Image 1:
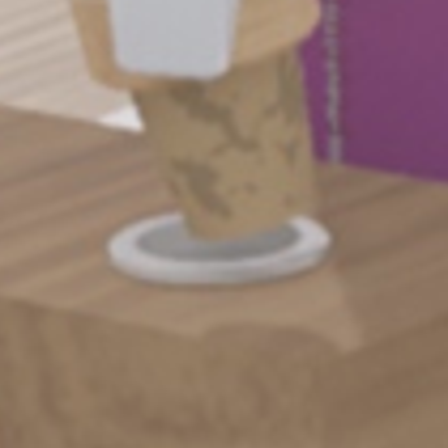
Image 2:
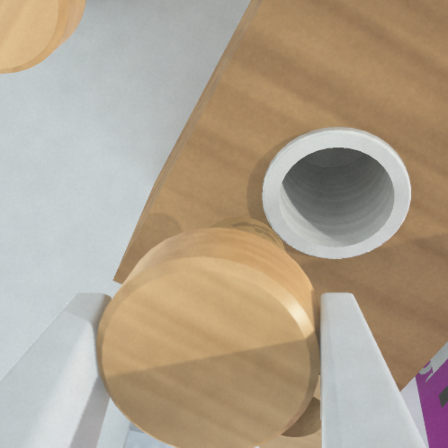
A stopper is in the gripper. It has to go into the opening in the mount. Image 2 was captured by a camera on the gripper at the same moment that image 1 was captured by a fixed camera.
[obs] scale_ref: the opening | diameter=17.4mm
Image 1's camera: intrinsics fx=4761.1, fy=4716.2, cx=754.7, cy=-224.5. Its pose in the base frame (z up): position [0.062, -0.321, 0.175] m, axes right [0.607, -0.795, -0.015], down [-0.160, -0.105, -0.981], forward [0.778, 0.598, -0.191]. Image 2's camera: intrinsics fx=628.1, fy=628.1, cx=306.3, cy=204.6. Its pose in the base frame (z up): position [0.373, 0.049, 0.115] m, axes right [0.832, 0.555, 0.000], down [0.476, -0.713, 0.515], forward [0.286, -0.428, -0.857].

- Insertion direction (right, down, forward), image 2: [0.00, -0.51, 0.86]
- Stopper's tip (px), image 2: (241, 259)
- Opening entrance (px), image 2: (336, 199)
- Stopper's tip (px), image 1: (253, 215)
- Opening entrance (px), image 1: (218, 238)
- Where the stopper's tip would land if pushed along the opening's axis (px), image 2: (245, 234)
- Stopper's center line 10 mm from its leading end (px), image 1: (227, 122)

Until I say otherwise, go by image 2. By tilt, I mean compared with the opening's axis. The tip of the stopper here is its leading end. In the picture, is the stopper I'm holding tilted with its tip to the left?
No

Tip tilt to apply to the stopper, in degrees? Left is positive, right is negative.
+2.5°

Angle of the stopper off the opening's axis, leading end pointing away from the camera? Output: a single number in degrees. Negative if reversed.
12.7

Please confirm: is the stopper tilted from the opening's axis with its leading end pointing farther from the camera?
Yes
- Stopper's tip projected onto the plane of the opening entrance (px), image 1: (256, 278)
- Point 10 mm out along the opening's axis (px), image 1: (215, 146)
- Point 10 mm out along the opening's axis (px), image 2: (339, 236)

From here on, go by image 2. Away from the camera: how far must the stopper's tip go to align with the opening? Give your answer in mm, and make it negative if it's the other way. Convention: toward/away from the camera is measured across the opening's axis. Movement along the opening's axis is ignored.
-6.9

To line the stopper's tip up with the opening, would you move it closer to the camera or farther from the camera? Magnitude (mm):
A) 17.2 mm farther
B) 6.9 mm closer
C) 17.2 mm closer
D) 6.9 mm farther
B
